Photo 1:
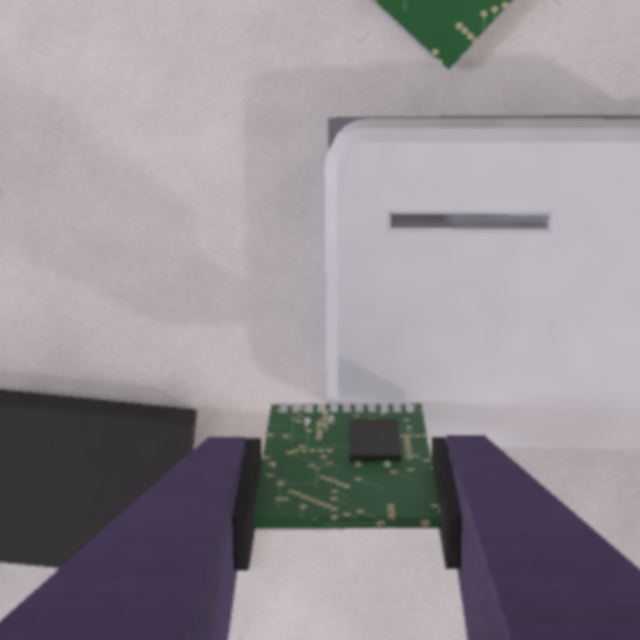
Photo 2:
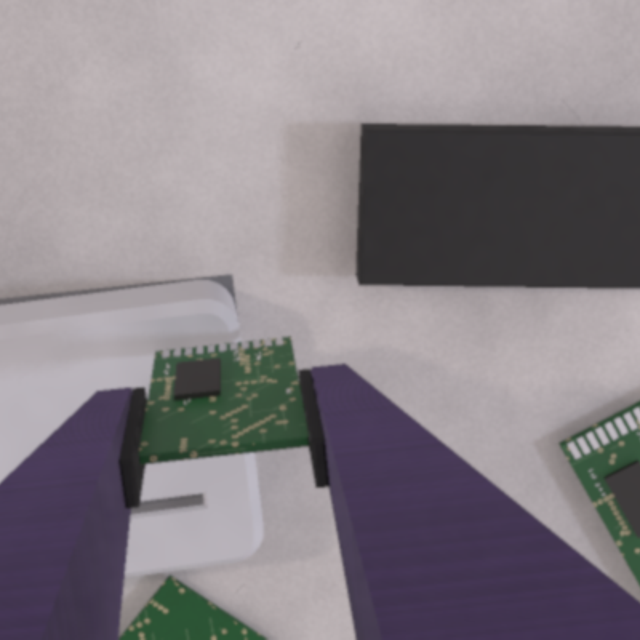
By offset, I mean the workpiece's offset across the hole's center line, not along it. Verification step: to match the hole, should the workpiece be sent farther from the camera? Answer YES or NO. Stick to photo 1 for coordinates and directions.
NO
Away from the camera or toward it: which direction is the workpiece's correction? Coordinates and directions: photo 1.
Toward the camera.
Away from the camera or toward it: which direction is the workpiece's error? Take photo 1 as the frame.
Away from the camera.
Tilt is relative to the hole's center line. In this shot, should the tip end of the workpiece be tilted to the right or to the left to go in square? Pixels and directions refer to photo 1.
It should be tilted to the right.
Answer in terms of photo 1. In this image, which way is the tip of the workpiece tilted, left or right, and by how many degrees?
Left, 3 degrees
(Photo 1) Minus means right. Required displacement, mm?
-18.7 mm
